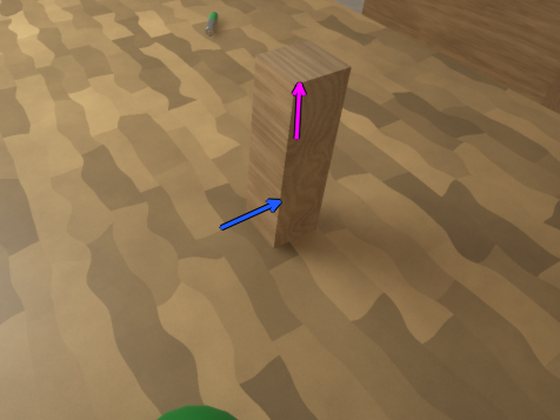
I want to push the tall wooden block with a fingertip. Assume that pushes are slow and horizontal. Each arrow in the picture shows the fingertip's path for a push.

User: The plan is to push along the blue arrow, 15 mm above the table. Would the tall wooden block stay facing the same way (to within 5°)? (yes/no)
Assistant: no
